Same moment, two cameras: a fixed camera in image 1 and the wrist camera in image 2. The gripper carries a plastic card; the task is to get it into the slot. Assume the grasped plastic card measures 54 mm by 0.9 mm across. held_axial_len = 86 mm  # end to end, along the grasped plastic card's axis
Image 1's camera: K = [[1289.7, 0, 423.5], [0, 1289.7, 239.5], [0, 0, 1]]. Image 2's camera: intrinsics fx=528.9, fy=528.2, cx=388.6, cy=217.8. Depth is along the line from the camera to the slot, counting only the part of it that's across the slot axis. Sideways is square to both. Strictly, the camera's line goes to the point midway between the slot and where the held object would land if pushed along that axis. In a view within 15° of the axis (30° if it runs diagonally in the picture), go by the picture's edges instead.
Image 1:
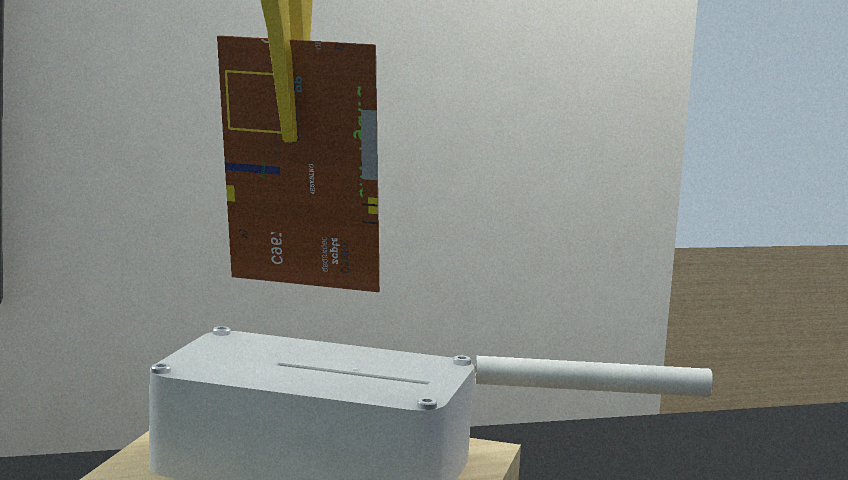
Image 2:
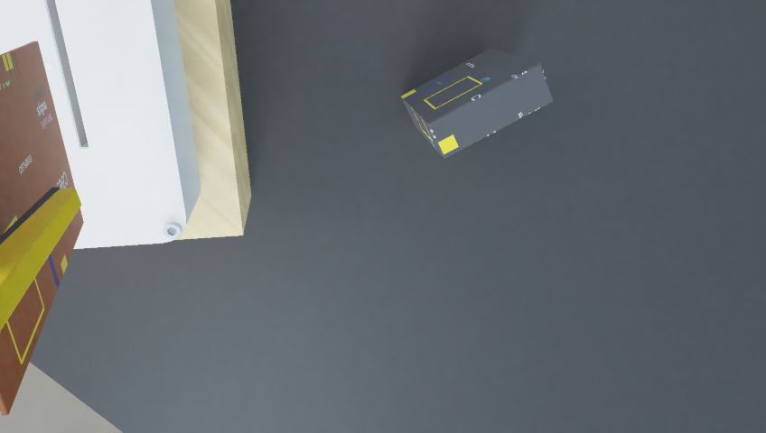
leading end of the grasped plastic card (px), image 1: (304, 284)
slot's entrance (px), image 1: (351, 373)
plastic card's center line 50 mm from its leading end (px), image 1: (299, 146)
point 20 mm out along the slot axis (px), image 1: (354, 318)
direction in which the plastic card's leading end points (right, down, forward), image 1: [0.00, 0.93, 0.37]
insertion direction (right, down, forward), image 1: [-0.05, 0.98, 0.20]
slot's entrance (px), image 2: (65, 66)
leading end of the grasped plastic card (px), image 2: (60, 138)
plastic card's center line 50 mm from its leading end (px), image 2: (15, 198)
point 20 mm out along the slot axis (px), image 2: (39, 74)
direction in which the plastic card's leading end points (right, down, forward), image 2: [-0.34, -0.38, 0.86]
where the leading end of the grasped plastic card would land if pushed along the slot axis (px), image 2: (97, 114)
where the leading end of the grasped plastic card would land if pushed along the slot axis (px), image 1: (301, 372)

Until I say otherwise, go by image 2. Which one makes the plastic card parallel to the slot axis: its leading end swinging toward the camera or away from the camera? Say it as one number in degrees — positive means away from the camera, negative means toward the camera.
-10

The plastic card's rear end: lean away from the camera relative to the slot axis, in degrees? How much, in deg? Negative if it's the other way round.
-10

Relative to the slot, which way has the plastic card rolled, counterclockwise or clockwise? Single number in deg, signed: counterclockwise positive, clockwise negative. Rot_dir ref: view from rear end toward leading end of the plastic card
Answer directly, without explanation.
0

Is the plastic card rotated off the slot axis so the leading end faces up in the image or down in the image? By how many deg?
up, 5 degrees

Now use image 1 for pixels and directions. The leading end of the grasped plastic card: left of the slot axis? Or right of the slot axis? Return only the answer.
left

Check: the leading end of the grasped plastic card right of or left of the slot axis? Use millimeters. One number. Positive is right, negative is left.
-17.6
